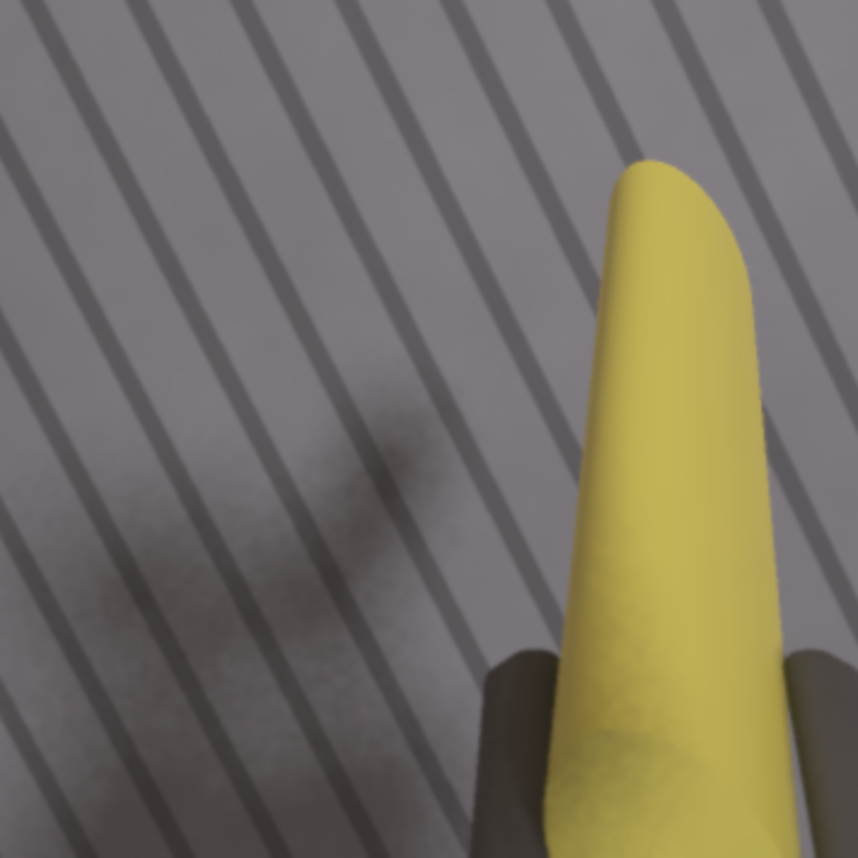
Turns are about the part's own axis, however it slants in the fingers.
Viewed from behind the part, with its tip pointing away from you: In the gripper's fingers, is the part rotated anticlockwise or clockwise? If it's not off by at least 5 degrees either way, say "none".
Anticlockwise
